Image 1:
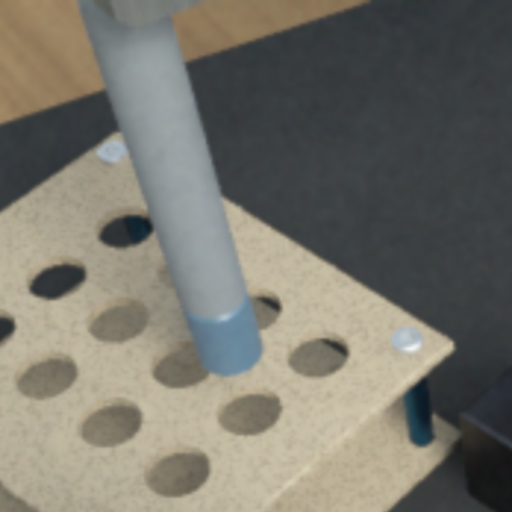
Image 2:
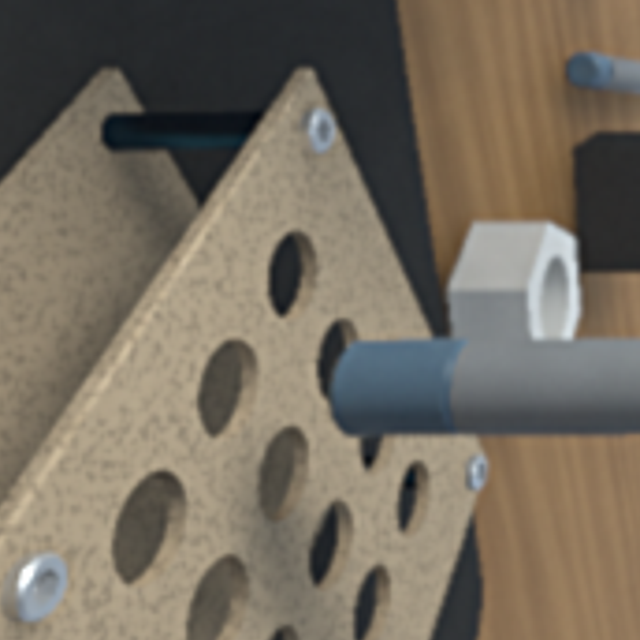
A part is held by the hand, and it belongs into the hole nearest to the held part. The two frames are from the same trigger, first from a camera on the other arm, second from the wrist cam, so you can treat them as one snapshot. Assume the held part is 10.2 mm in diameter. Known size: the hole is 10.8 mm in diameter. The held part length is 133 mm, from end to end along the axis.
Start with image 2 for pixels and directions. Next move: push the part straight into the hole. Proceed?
Yes. It's lined up and straight, so push it straight in.
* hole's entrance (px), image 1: (249, 410)
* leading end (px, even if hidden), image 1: (232, 356)
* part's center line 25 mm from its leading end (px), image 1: (193, 230)
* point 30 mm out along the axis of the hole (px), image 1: (206, 272)
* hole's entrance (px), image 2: (229, 388)
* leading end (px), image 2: (347, 388)
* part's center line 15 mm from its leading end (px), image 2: (485, 387)
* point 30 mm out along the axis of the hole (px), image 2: (506, 387)
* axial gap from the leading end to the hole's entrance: 13 mm
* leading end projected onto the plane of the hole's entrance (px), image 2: (229, 388)
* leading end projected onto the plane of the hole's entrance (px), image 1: (249, 410)
